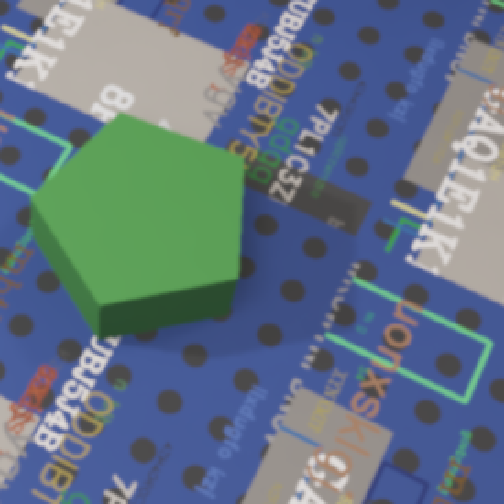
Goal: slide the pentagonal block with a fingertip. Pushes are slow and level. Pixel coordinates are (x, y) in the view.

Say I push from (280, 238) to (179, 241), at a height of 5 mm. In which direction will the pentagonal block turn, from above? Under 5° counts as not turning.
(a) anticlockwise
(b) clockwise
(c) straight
c
